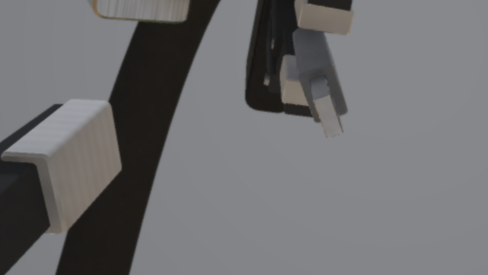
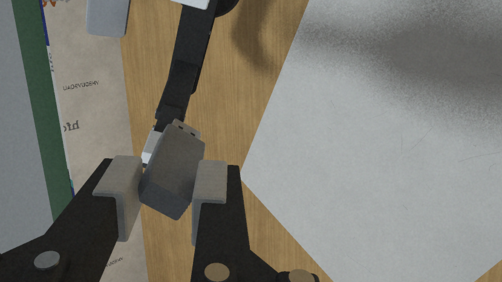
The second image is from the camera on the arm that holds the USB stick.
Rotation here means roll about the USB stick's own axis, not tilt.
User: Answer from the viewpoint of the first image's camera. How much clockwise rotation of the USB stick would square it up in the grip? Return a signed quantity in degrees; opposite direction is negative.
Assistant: 29

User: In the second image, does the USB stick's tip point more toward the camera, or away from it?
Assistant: away
